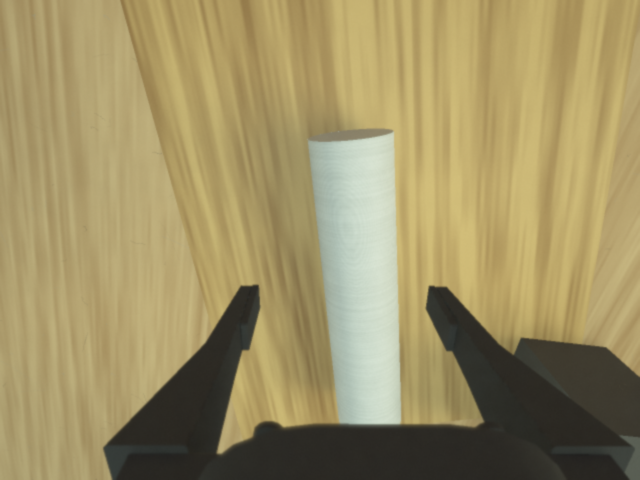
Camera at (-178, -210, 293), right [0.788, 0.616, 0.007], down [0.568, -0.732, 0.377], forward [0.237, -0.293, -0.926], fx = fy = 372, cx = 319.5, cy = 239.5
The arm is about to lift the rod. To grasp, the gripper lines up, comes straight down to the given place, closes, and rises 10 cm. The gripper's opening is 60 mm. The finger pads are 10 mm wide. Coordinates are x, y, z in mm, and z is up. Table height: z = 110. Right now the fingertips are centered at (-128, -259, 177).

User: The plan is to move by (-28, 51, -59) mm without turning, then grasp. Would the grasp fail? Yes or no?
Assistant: Yes

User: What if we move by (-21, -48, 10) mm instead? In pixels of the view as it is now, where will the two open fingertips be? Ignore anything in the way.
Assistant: (131, 372) and (299, 373)

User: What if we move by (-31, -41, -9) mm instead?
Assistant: (138, 314) and (291, 315)

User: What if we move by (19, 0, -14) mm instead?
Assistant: (304, 304) and (451, 305)

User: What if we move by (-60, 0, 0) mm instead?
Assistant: (105, 196) and (293, 198)
